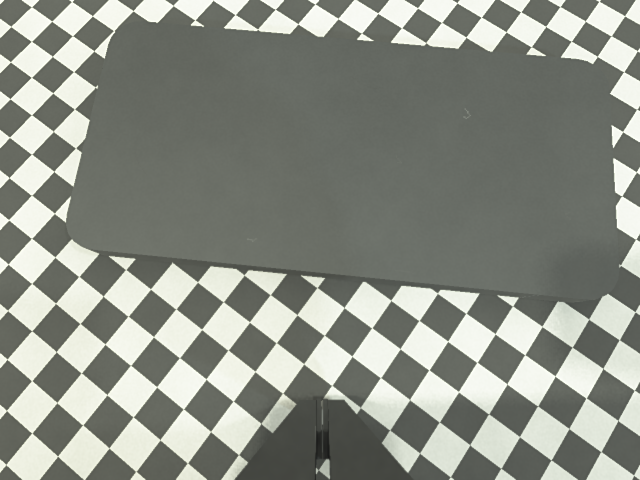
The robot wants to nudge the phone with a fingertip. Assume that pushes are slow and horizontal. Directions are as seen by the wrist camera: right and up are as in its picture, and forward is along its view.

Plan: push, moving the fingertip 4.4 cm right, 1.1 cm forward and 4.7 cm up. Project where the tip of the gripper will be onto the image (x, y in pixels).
(474, 233)

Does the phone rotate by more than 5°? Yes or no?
Yes

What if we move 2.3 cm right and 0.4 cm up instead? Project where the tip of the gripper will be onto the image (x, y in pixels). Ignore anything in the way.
(408, 394)

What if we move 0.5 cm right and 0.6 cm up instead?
(341, 388)
